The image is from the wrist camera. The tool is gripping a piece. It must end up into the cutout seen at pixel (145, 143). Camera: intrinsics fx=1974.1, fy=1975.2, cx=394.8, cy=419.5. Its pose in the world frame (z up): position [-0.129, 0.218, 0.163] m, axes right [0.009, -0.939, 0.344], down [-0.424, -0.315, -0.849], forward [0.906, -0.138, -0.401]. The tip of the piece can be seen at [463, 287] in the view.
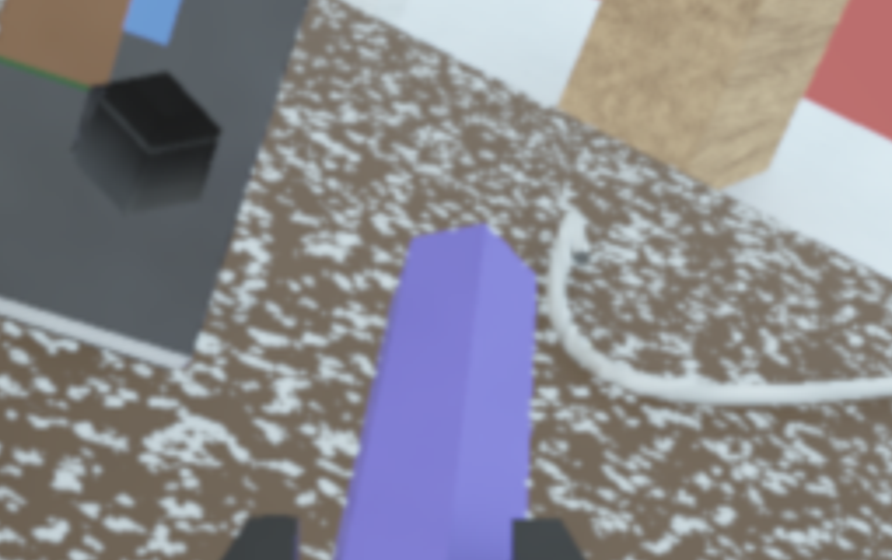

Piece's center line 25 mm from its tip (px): [449, 386]
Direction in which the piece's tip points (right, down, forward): [0.08, -0.41, 0.91]
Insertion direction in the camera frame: [0.01, -0.42, 0.91]
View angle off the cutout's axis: 19 deg
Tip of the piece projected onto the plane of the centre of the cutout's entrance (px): [463, 285]
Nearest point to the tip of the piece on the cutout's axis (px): [145, 145]
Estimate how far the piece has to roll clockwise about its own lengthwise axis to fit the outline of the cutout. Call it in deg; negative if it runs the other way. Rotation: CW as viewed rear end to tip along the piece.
2
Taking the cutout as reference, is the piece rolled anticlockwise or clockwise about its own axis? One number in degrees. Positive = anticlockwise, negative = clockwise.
2
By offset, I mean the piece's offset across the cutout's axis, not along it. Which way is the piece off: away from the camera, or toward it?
away
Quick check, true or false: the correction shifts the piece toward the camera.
True
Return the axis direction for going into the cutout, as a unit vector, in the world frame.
[1.00, 0.00, 0.00]
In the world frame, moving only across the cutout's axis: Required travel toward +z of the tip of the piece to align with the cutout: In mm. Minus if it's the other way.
3.0
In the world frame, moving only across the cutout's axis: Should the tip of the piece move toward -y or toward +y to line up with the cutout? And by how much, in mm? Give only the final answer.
+y, 34.4 mm
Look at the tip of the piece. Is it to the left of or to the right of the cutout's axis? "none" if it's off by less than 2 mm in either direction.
Right
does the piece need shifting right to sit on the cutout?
no
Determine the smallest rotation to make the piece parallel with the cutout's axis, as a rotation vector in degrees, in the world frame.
[0, 1, 4]
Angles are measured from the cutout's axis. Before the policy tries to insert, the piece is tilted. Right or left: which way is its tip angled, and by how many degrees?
Right, 4 degrees
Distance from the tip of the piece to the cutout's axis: 34.5 mm
